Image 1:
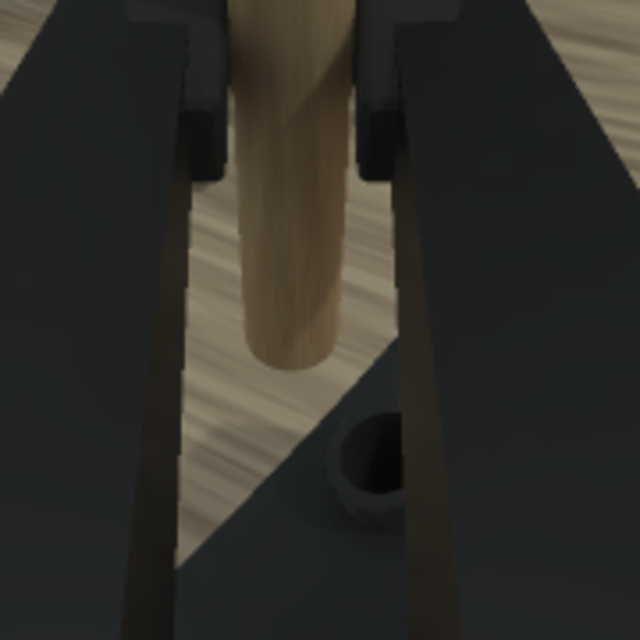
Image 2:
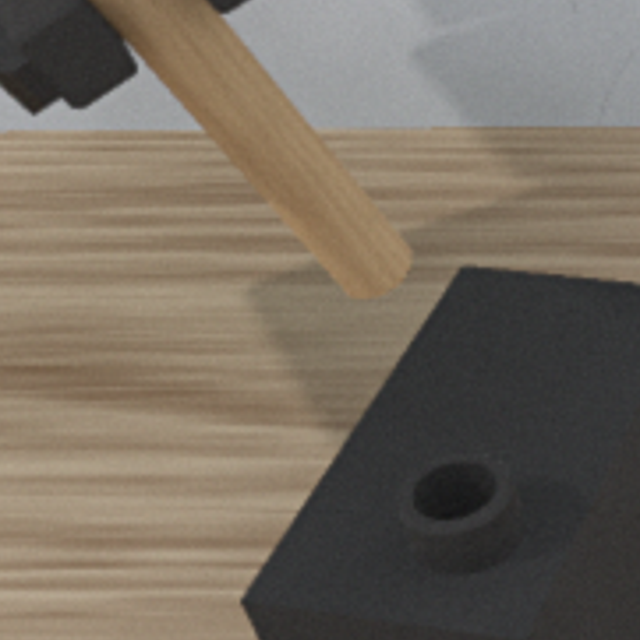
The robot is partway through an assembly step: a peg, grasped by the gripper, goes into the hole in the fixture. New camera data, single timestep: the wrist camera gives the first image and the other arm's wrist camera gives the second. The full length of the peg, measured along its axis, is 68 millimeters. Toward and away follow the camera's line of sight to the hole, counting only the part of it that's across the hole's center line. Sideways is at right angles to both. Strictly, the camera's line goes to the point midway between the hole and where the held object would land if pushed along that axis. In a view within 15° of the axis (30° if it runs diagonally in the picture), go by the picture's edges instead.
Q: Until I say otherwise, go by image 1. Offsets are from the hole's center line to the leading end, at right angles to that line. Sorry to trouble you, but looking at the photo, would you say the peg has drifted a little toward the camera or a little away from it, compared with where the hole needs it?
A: toward
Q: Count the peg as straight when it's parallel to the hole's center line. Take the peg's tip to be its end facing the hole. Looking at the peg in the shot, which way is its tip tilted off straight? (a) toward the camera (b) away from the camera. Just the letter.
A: b
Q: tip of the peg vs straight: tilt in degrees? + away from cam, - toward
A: +10°
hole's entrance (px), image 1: (385, 452)
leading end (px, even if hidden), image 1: (291, 335)
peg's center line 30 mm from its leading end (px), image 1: (291, 104)
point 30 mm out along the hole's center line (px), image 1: (287, 305)
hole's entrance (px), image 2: (454, 490)
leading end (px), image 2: (381, 274)
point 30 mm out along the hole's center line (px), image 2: (385, 275)
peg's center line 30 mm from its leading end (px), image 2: (187, 43)
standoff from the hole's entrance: 28.7 mm
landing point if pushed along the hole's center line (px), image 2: (447, 478)
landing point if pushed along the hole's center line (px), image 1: (385, 472)
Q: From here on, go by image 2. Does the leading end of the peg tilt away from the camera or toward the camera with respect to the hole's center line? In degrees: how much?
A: away, 2°
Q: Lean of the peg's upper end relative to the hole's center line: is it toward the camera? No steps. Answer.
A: yes
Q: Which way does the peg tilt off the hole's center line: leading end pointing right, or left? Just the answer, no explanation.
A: right
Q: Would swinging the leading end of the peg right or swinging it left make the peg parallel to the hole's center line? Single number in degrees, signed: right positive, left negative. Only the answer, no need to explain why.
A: -18
